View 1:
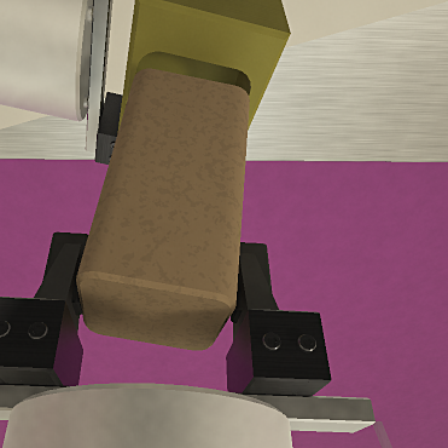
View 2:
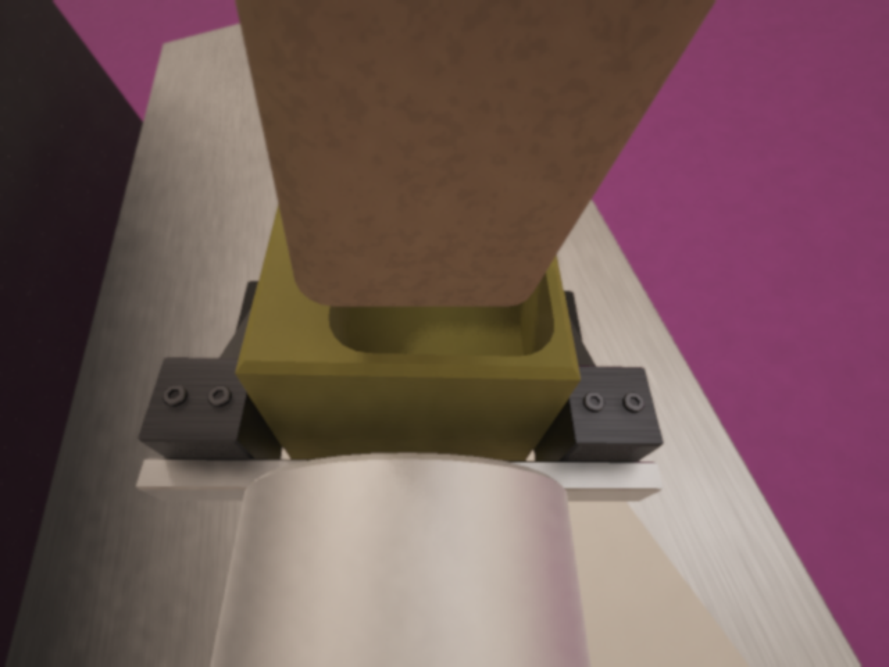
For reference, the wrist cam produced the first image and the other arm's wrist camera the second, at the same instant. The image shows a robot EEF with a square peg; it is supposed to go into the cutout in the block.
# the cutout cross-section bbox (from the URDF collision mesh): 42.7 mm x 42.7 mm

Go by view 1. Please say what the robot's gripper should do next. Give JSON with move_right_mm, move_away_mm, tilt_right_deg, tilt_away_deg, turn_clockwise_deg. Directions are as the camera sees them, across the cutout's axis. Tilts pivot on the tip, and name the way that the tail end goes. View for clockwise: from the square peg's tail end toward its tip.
{"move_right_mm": 0.0, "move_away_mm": 6.1, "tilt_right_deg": 7, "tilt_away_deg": -4, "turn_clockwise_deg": 5}
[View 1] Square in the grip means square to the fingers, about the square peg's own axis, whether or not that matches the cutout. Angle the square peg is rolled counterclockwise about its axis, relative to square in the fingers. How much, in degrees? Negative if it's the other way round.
-3.8
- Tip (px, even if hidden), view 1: (185, 123)
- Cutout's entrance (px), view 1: (185, 113)
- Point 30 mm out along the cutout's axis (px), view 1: (185, 165)
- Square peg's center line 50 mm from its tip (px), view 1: (165, 237)
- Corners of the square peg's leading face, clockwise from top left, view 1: (137, 66), (249, 89), (223, 169), (133, 151)
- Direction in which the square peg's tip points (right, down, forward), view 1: [0.13, -0.86, 0.49]
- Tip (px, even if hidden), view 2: (414, 212)
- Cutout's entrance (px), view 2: (442, 264)
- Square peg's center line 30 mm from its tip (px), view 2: (441, 43)
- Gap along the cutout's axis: 15.0 mm
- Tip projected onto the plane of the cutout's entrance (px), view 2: (413, 268)
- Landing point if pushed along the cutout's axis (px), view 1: (185, 98)
